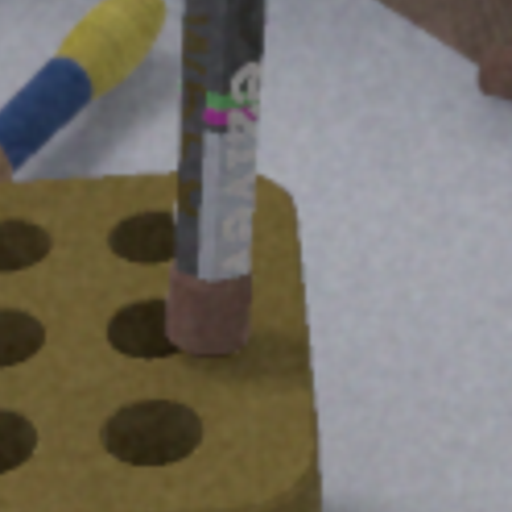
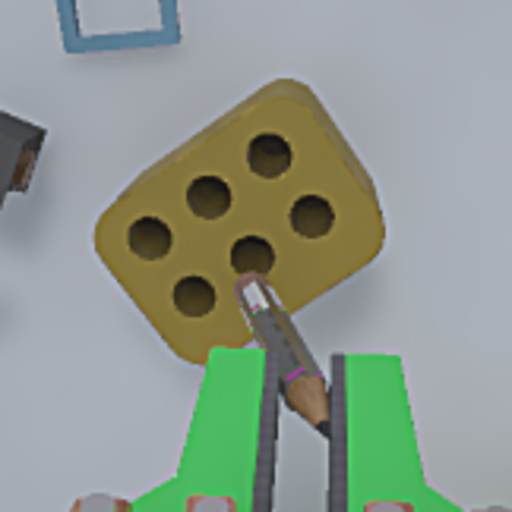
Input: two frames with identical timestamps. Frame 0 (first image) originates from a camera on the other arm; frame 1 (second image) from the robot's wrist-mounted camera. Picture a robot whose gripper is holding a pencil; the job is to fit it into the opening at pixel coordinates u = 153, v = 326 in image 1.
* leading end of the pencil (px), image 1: (207, 343)
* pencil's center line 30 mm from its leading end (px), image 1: (222, 31)
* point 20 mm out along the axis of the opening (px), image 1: (133, 147)
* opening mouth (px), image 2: (252, 257)
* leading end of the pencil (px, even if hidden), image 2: (251, 288)
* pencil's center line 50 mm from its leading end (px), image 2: (289, 361)
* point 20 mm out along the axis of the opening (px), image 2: (246, 280)
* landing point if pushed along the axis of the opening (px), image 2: (251, 287)
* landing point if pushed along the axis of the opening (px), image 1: (208, 349)
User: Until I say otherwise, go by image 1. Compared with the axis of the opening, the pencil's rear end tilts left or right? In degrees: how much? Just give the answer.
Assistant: right, 7°
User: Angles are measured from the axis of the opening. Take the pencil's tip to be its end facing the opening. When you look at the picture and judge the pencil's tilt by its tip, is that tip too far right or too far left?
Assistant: The tip is too far left.
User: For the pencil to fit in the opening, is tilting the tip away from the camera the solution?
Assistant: Yes
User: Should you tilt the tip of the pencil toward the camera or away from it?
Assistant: away
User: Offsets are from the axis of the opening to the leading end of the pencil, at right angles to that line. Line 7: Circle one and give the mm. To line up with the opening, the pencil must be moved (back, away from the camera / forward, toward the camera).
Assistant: Back, away from the camera, 4.5 mm
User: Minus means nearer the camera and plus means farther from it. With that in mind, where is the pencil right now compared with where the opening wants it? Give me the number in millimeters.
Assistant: -4.5 mm
